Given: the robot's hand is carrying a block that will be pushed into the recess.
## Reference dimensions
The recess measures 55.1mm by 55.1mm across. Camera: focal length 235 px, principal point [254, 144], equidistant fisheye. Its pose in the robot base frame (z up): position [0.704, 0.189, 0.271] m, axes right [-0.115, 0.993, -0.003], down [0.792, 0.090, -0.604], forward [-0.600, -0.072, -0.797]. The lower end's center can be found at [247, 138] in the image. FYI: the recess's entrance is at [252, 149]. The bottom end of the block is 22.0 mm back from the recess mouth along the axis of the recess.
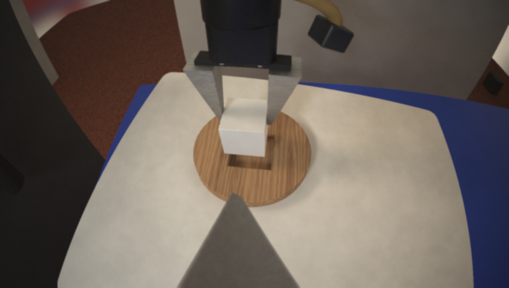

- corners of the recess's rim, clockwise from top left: [235, 132], [274, 135], [271, 169], [228, 165]
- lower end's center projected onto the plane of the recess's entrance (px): [247, 149]
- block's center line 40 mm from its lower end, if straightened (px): [246, 117]
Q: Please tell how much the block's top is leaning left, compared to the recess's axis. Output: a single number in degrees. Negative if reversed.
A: 2
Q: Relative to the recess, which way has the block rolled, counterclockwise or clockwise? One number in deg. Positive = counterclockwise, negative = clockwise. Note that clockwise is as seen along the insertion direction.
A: -1
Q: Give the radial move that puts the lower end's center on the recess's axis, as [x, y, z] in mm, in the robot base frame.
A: [0.3, 6.2, 0.0]
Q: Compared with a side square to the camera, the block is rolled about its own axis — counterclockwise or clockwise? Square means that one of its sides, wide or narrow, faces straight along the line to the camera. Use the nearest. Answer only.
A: clockwise
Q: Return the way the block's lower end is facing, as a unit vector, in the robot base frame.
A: [-0.03, 0.03, -1.00]
